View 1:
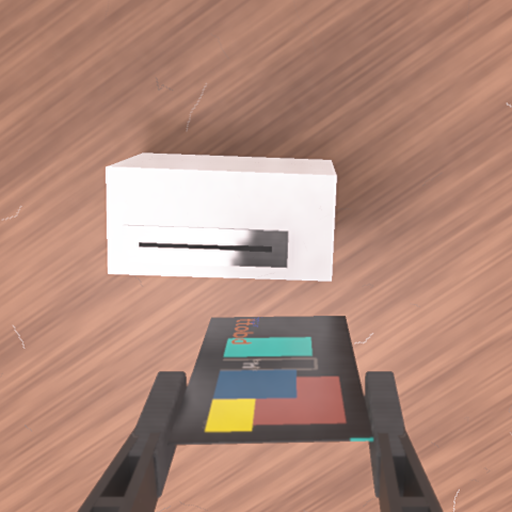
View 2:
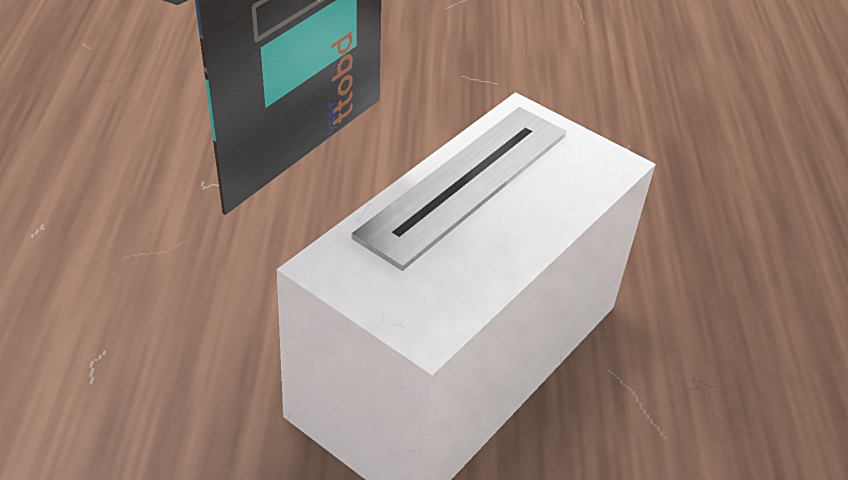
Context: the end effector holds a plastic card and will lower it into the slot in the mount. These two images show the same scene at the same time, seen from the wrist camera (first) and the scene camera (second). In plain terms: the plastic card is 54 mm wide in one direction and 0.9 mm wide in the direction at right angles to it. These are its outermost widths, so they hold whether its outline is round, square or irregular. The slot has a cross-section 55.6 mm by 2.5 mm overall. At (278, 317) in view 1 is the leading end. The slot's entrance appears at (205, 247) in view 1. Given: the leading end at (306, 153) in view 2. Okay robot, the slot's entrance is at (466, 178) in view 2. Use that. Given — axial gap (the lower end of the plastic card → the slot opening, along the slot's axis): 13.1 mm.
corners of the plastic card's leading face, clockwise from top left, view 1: (214, 317), (342, 315), (342, 317), (214, 319)
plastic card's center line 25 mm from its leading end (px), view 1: (277, 343)
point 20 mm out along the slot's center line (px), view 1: (196, 260)
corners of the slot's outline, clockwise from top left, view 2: (391, 232), (525, 127), (532, 131), (399, 237)
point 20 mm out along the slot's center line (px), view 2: (474, 114)
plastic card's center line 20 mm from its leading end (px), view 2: (302, 83)
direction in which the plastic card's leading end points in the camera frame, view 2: [-0.04, 0.71, 0.70]
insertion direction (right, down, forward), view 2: [-0.07, 0.72, 0.69]
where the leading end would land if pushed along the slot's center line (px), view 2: (306, 195)
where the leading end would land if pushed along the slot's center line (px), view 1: (280, 305)
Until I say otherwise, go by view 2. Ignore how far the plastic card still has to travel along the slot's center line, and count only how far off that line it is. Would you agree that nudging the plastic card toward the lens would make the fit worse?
Yes
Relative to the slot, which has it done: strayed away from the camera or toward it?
toward
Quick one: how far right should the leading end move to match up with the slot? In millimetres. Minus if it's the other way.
39.1
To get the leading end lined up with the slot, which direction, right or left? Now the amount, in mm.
right, 39.1 mm
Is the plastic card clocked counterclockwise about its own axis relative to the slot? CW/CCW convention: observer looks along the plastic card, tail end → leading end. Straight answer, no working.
yes
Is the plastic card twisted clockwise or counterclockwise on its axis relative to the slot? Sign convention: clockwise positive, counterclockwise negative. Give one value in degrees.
-2
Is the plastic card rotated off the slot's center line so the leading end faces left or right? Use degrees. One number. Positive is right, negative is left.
1
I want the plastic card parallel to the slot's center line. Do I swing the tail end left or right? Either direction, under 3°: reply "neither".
neither
